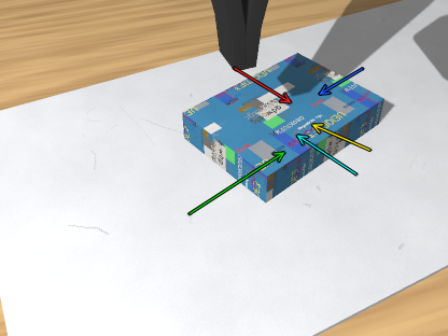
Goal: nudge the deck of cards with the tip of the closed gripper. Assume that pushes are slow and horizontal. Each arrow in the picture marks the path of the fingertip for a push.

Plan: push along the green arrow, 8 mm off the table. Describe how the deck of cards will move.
It slides, and turns counterclockwise by about 10° (seen from above).
